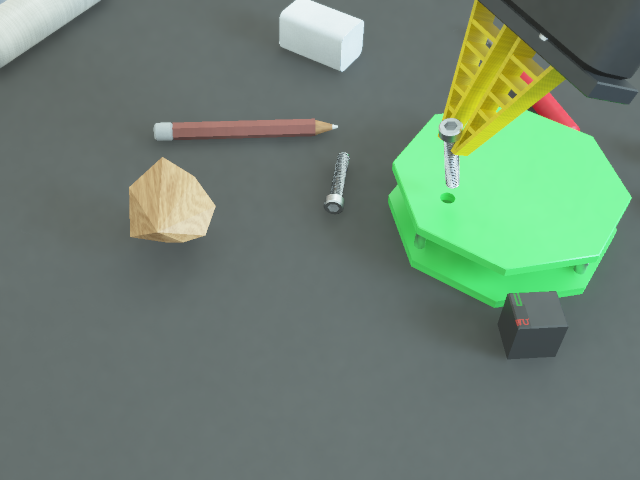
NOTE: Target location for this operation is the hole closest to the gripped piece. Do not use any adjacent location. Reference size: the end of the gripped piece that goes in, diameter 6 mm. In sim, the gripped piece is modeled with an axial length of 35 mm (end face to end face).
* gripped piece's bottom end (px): [452, 183]
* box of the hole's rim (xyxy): [440, 192, 455, 203]
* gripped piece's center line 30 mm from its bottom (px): [450, 134]
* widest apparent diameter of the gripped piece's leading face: 14 px
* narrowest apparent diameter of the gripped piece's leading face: 11 px
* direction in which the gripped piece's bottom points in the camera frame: [0.15, 0.58, 0.80]
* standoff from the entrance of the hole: 8 mm
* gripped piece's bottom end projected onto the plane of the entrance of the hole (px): [449, 197]
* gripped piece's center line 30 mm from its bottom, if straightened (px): [464, 128]
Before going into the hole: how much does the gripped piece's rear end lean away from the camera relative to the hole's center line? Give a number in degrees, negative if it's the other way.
-8
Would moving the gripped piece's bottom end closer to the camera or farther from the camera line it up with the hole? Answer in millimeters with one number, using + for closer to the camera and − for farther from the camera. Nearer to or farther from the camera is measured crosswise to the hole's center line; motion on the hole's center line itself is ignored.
+1
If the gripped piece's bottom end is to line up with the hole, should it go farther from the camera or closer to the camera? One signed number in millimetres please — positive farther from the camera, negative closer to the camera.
-1
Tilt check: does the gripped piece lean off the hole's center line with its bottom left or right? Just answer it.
right
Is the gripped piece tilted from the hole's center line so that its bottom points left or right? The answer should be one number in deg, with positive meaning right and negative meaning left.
+9
